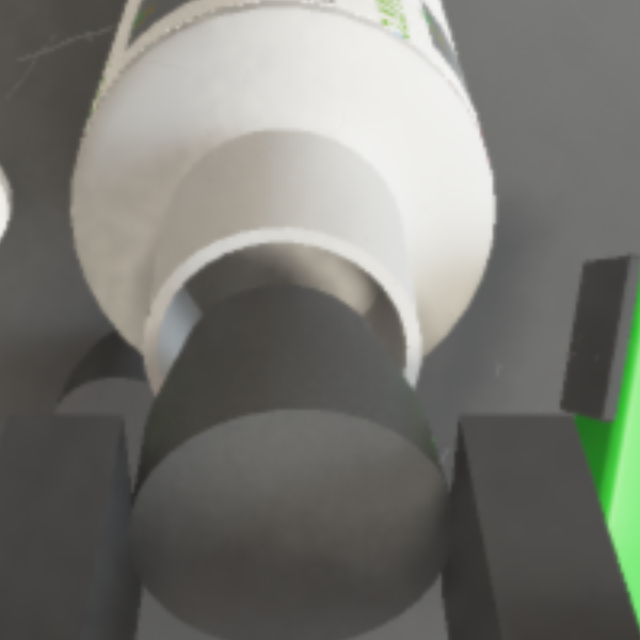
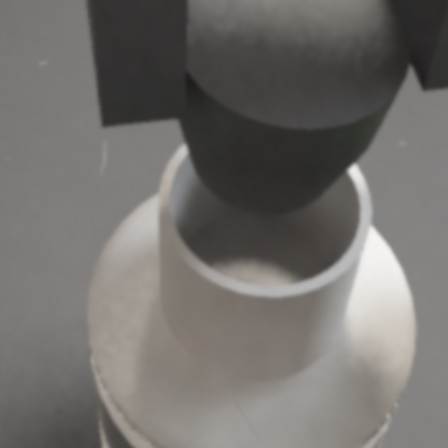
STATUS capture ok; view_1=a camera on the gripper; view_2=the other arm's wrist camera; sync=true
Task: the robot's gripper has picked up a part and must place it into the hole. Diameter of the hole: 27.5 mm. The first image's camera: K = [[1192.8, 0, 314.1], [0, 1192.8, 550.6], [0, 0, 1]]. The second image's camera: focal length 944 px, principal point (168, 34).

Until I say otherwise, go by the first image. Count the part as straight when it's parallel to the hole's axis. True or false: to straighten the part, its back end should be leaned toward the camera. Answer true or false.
true

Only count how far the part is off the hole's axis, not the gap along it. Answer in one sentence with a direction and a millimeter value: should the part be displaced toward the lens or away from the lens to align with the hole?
It should be displaced 3.1 mm away from the lens.

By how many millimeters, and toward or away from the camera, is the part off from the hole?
3.1 mm toward the camera.

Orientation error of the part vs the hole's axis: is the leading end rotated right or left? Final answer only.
left

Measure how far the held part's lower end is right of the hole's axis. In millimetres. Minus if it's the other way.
-0.2

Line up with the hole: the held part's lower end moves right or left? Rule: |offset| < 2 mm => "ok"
ok
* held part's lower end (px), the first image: (280, 372)
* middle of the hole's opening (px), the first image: (282, 357)
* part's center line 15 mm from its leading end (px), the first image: (287, 466)
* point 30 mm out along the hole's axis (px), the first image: (281, 531)
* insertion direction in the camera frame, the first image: [-0.02, -0.65, 0.76]
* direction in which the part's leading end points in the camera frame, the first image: [-0.07, -0.69, 0.72]
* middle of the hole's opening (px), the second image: (264, 200)
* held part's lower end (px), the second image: (263, 149)
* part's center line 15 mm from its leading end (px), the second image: (279, 83)
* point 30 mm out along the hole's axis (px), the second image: (283, 60)
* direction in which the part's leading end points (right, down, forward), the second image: [-0.06, 0.66, 0.75]
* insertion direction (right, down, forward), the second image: [0.00, 0.69, 0.72]
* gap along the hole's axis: 8.1 mm
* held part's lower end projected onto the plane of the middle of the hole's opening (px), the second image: (259, 182)
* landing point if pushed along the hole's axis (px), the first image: (280, 332)

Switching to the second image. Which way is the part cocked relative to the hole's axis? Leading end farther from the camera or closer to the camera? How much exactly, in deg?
2° farther

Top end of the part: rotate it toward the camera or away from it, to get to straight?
Away
